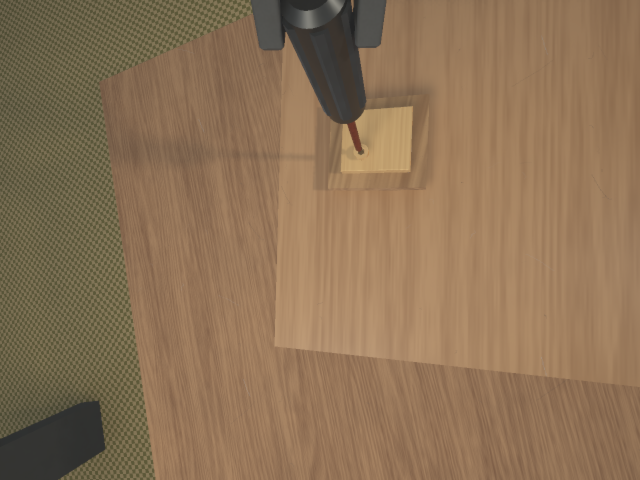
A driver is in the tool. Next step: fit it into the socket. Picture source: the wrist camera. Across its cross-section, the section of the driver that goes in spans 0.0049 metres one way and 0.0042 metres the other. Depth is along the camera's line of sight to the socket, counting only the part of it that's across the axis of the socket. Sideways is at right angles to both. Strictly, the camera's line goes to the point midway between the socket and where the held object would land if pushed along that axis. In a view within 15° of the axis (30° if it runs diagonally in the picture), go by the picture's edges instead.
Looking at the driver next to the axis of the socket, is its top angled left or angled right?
Right

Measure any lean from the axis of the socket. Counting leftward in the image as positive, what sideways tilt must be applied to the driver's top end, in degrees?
3°

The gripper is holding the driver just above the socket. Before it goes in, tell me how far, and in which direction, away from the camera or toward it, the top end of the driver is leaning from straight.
2 degrees, toward the camera

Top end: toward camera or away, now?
toward

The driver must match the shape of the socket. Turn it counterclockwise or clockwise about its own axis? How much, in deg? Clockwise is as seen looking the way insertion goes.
Unclear from this view: somewhere between 11° clockwise and 26° counterclockwise. I'd look again from closer, or from another side.
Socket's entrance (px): [360, 151]
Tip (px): [358, 148]
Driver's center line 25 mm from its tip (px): [355, 137]
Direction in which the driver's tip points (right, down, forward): [0.21, 0.03, 0.98]
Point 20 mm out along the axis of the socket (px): [356, 142]
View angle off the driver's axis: 18°
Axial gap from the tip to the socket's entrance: 5 mm
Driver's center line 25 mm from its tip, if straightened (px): [352, 137]
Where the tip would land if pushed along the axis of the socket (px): [359, 150]
